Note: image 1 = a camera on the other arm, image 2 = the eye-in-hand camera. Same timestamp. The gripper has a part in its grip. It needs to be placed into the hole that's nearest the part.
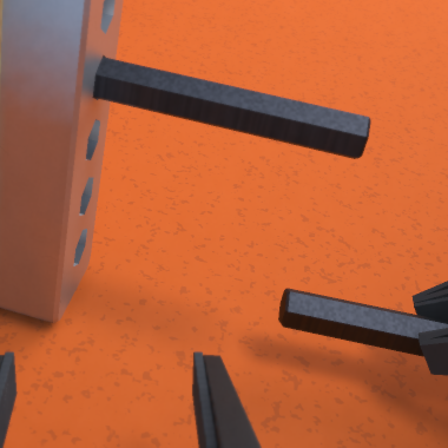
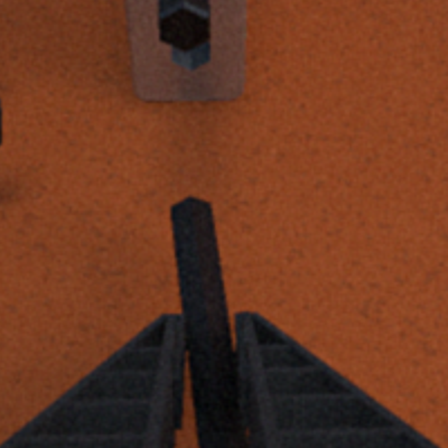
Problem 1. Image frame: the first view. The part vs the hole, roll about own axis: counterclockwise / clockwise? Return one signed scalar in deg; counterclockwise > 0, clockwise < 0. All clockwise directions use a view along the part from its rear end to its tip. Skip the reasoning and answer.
0
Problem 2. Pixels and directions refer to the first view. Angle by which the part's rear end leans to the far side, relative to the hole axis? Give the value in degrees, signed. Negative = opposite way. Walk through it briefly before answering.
If it were straight, the part would be seen about 96° from end-on
It's seen about 100° from end-on
Its rear end leans 100 - 96 = 4° to the far side, so its tip points to the near side
So: 4
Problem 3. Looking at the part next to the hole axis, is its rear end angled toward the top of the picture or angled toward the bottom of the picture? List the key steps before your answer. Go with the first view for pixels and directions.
Tip at [282, 306]
20 mm back along its center line: [373, 325]
If it were straight, that would be at [374, 331]
The difference has a component of 5.6 px toward the top of the picture
At about 4.68 px/mm, that's 5.6 / 4.68 = 1.2 mm
Its rear end leans asin(1.2 / 20) = 3° that way, so its tip points toward the bottom of the picture
So: Up
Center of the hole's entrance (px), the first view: [80, 247]
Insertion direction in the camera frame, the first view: [-0.96, -0.24, 0.15]
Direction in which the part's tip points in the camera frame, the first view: [-0.98, -0.19, 0.07]
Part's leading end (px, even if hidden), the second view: [190, 210]
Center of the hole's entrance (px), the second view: [190, 52]
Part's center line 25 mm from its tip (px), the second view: [204, 313]
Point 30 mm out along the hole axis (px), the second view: [191, 145]
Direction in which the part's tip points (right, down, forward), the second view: [-0.12, -0.80, 0.58]
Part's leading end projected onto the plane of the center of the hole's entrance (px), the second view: [189, 55]
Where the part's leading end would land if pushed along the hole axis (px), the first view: [79, 251]
